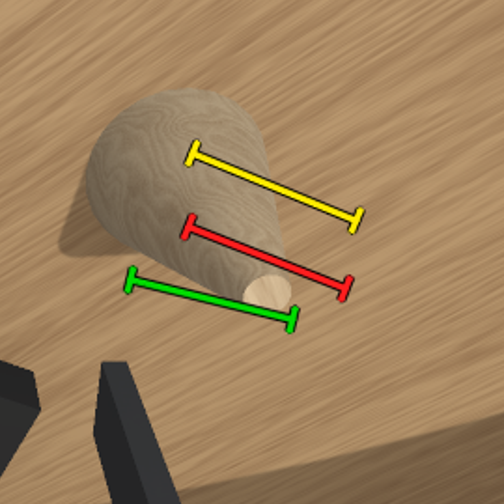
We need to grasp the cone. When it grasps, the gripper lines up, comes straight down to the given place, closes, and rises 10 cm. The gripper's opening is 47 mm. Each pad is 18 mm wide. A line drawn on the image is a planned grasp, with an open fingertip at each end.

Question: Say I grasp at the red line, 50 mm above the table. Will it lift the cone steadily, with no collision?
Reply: Yes.
